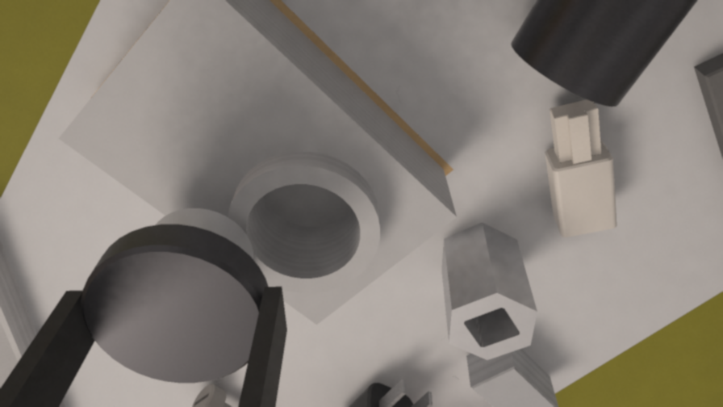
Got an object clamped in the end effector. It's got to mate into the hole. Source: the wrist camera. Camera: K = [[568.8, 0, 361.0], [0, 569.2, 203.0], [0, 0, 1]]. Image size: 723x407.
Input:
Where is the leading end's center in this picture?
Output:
[201, 252]
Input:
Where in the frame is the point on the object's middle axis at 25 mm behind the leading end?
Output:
[175, 317]
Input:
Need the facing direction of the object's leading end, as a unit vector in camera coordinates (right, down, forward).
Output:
[-0.01, -0.51, 0.86]
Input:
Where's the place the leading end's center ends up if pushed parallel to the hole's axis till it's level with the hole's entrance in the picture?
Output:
[203, 247]
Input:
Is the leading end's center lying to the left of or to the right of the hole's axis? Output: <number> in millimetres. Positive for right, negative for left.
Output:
-24.3
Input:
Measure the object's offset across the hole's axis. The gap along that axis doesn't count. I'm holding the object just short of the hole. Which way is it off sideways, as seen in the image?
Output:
Left.
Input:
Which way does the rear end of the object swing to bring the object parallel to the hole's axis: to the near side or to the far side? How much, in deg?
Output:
0°
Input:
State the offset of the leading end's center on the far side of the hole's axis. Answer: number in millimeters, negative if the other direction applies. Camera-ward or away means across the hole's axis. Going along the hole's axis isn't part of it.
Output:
12.5
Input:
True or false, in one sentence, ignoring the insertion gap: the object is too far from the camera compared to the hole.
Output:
True, it is too far from the camera.
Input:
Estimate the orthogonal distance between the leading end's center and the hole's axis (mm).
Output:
27.4 mm
